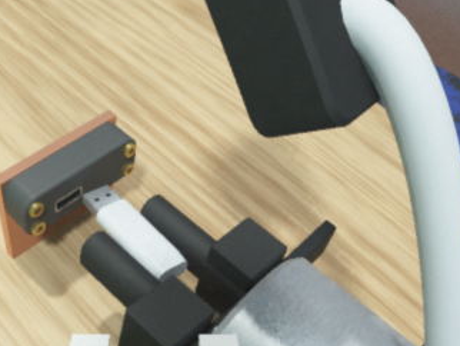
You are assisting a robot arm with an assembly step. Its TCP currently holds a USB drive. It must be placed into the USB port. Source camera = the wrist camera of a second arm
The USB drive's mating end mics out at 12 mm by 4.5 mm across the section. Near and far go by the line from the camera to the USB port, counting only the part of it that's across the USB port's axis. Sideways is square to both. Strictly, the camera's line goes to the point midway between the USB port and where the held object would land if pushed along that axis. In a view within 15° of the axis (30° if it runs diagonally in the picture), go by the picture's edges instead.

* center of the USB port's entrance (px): [68, 199]
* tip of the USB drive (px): [94, 193]
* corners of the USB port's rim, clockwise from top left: [56, 203], [80, 187], [80, 195], [56, 210]
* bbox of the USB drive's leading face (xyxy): [82, 184, 107, 202]
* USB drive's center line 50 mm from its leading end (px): [171, 271]
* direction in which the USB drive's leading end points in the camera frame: [-0.60, -0.52, 0.60]
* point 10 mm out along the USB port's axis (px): [84, 214]
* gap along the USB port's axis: 4.9 mm
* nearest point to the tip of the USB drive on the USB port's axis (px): [76, 206]
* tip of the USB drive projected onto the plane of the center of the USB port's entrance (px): [87, 186]

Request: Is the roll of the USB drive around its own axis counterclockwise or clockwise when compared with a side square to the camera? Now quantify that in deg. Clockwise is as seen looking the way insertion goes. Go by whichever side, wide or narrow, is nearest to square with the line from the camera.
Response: clockwise, 32°

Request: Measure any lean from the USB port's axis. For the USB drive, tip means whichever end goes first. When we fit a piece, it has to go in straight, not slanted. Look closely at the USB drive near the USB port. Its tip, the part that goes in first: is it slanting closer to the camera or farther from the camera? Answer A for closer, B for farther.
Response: B

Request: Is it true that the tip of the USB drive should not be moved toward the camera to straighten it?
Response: No

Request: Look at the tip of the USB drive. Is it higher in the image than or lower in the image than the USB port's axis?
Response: higher

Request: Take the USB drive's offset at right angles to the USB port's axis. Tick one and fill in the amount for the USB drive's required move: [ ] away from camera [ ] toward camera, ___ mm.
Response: Toward camera, 4.4 mm

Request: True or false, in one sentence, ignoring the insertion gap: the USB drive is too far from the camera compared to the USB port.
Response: True, it is too far from the camera.
